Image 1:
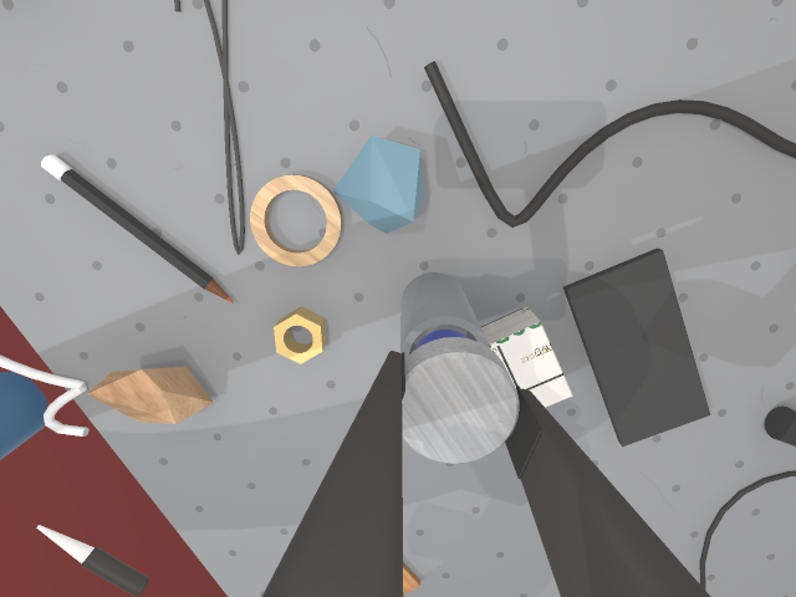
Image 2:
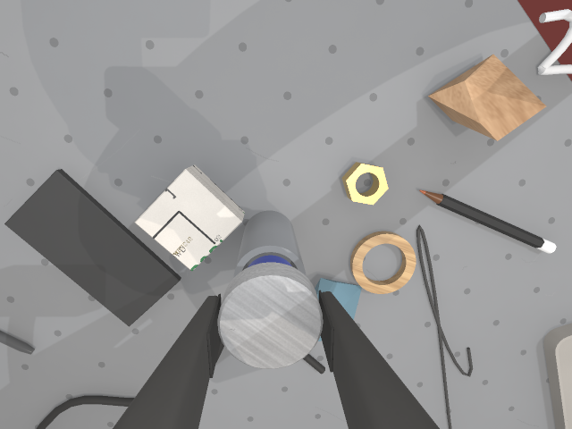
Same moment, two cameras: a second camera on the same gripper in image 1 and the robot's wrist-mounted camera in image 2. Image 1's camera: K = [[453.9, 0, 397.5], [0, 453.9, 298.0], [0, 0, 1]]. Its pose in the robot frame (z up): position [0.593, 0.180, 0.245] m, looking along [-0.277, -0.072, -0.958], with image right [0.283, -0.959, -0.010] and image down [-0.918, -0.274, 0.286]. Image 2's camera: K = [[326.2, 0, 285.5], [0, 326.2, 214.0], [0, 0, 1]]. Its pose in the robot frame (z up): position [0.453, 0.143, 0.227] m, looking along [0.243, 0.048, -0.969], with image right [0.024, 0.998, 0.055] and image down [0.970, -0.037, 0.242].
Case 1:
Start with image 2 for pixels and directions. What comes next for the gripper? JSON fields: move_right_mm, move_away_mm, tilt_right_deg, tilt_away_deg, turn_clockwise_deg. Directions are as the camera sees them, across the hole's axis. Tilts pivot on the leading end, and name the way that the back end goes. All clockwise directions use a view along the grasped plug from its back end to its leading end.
{"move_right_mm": 0.0, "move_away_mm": 0.2, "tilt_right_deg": 0, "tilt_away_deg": 0, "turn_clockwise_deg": 0}

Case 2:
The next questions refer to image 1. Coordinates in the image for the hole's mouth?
(445, 358)

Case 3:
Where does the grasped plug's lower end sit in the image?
(445, 359)

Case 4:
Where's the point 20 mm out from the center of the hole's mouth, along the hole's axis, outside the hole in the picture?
(450, 381)

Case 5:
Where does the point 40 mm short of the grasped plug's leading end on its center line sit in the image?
(456, 411)

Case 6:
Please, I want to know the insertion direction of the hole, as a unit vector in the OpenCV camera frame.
[0.01, -0.29, 0.96]

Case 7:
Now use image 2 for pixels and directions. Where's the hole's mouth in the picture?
(270, 279)

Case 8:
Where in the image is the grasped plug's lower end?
(270, 279)

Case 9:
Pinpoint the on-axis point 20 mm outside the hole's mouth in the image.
(270, 299)

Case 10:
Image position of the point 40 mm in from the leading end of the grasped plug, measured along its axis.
(270, 324)

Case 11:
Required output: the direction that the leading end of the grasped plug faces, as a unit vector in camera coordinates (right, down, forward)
[-0.05, -0.24, 0.97]

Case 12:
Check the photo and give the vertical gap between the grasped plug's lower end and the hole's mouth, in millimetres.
0.2 mm

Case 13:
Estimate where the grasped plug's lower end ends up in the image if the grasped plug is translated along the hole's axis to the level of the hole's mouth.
(270, 279)

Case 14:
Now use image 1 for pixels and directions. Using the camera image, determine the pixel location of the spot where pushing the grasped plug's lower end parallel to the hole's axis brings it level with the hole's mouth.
(445, 359)
